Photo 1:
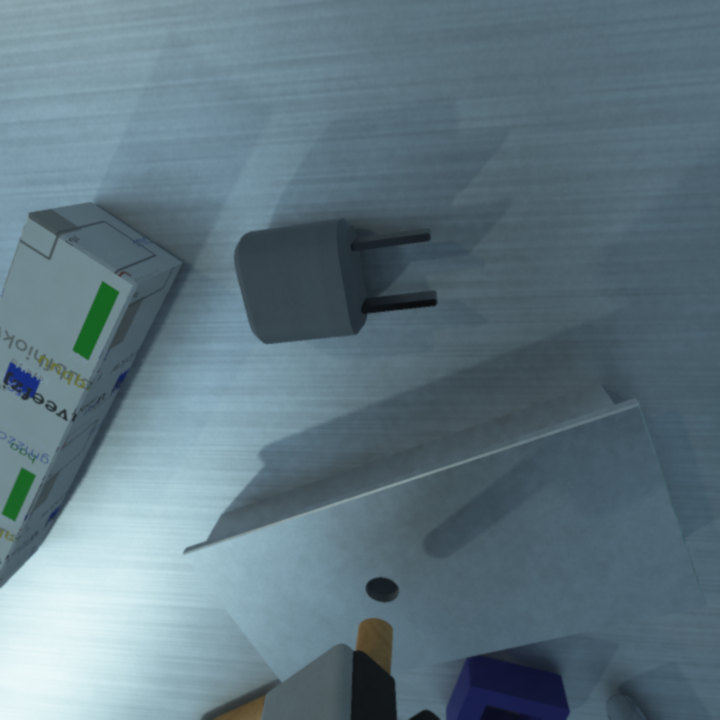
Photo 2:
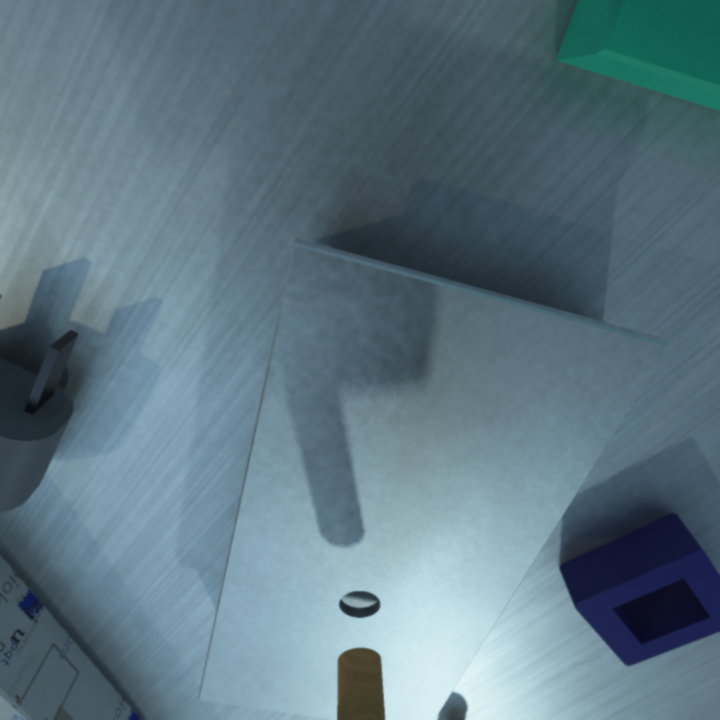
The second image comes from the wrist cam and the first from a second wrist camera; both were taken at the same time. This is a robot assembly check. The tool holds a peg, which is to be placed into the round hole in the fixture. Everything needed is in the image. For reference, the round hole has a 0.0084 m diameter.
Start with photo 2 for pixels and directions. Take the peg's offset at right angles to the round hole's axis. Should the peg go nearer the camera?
Yes
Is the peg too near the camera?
No
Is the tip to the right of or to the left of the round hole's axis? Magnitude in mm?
right, 0.1 mm
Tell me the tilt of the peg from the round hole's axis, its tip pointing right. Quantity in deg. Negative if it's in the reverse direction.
-2.5
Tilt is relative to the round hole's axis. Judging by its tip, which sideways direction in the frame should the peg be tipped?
Right
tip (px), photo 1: (375, 630)
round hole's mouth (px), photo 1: (382, 589)
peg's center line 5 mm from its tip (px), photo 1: (373, 650)
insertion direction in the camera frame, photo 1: [0.12, -0.40, 0.91]
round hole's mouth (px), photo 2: (359, 604)
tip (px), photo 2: (359, 660)
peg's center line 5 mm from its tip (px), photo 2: (360, 689)
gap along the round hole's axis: 11.0 mm
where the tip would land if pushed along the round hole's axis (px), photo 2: (360, 606)
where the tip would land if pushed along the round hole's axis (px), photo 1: (380, 591)
